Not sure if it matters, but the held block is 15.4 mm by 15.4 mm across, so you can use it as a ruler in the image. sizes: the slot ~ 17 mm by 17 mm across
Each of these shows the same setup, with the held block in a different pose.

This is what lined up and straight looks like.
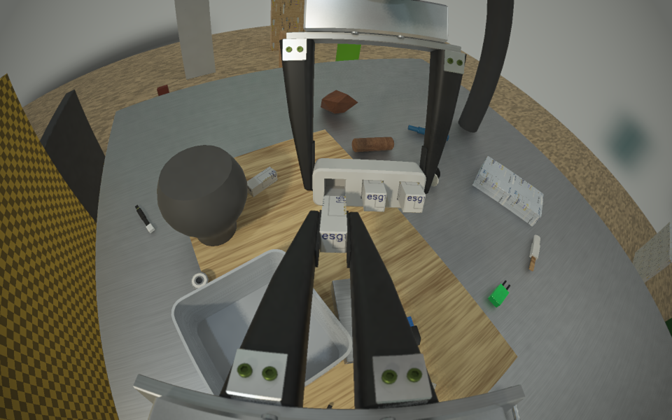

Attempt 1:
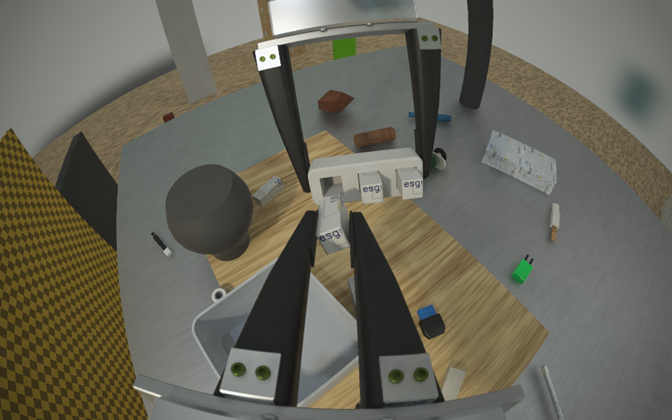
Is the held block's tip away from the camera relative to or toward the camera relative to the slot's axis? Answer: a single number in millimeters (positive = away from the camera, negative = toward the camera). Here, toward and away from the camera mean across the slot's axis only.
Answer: +2
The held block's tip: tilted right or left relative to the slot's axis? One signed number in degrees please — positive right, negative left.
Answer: -1
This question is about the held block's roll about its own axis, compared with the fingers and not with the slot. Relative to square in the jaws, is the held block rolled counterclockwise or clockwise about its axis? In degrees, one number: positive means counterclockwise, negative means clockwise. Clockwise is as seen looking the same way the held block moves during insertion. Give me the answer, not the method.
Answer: +25
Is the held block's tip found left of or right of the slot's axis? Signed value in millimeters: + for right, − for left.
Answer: +2
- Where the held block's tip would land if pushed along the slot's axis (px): (334, 189)
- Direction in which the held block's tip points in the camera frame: [0.00, -0.48, 0.88]

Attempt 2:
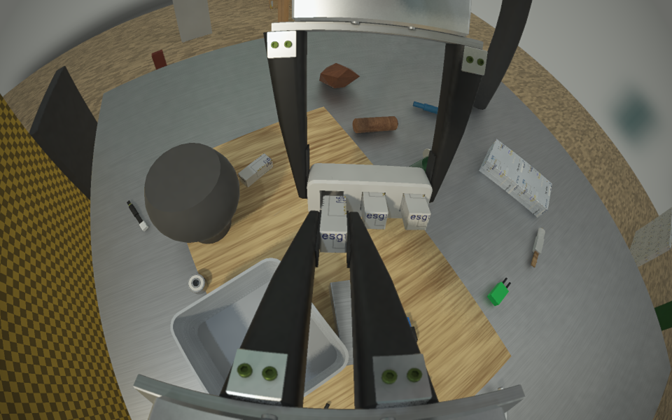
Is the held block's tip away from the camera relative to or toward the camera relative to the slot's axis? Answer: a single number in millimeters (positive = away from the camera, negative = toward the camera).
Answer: 0
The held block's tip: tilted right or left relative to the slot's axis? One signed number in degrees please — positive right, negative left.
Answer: 0
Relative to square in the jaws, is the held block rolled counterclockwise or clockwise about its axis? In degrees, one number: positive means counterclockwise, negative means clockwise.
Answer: 0
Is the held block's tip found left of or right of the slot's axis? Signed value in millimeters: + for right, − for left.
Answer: +2
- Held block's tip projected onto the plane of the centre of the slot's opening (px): (334, 200)
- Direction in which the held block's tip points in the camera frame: [0.01, -0.51, 0.86]

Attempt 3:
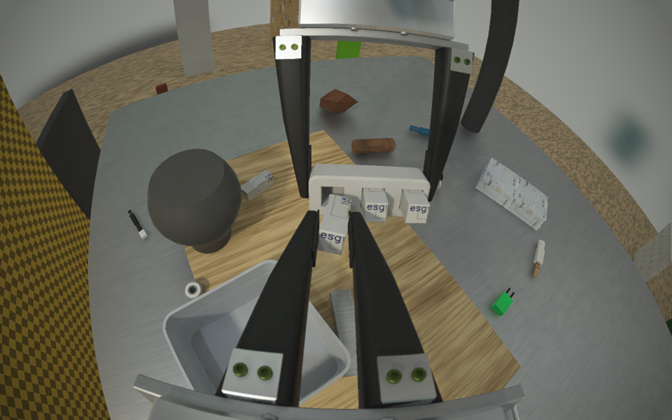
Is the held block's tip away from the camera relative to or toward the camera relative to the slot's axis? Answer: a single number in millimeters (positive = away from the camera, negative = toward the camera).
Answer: +1
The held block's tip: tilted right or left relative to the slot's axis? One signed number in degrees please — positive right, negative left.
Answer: +6
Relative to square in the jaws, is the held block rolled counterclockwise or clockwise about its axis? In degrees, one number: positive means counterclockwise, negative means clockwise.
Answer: -8
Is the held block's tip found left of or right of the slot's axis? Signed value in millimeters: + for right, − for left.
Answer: +5
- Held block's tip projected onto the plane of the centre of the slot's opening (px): (338, 197)
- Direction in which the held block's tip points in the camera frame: [0.12, -0.52, 0.85]
